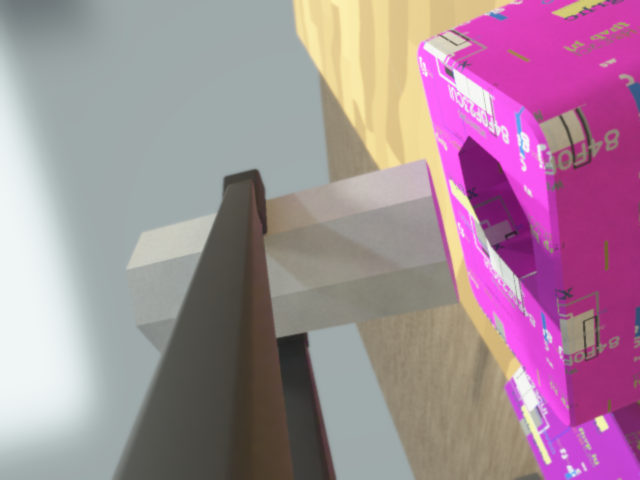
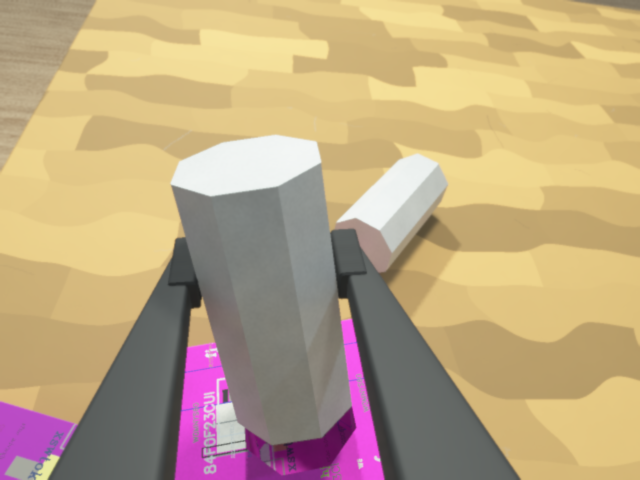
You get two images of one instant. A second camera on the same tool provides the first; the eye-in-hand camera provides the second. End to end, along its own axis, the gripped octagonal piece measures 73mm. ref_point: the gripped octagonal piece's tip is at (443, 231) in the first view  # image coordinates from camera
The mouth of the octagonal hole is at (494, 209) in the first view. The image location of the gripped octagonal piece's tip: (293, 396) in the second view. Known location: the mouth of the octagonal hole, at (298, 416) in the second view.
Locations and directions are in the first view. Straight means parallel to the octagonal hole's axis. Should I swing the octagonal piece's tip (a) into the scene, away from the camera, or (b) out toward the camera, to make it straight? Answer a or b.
a
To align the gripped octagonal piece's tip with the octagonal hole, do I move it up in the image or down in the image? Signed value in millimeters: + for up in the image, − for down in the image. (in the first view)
0.0
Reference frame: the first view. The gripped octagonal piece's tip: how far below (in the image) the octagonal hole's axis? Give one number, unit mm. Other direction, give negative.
0.0
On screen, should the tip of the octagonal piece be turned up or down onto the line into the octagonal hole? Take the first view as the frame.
up
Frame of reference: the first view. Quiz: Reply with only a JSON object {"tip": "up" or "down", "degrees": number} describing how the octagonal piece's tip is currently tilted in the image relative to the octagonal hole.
{"tip": "down", "degrees": 11}
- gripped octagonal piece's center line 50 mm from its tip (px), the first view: (246, 275)
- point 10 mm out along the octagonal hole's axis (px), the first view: (454, 226)
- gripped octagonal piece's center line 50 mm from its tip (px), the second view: (264, 249)
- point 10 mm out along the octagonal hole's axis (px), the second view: (295, 400)
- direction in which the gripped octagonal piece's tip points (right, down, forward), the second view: [0.12, 0.86, 0.49]
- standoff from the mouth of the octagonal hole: 12.8 mm
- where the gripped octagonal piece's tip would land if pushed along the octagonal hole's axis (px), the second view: (298, 416)
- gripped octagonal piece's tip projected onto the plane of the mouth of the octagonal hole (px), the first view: (494, 209)
